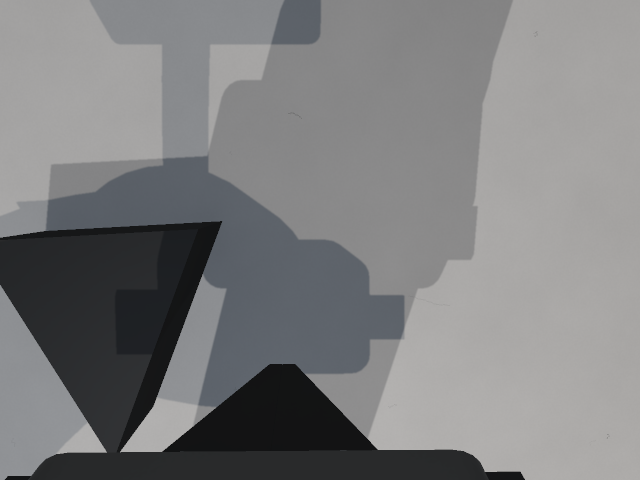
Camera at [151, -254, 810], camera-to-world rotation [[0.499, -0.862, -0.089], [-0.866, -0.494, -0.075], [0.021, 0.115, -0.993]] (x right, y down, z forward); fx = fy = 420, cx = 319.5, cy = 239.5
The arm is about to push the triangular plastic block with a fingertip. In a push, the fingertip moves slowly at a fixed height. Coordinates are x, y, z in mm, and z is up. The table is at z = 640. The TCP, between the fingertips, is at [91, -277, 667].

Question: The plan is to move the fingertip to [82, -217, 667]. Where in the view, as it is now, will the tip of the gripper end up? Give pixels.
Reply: [117, 309]

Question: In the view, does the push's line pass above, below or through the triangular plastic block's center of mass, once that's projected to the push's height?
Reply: Through it

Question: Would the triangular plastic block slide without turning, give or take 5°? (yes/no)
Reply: yes

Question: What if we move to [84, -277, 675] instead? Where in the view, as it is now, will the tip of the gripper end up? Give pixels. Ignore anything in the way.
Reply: [271, 398]

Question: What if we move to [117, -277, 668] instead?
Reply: [319, 311]

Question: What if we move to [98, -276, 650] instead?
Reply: [293, 336]

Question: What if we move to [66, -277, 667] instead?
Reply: [249, 428]
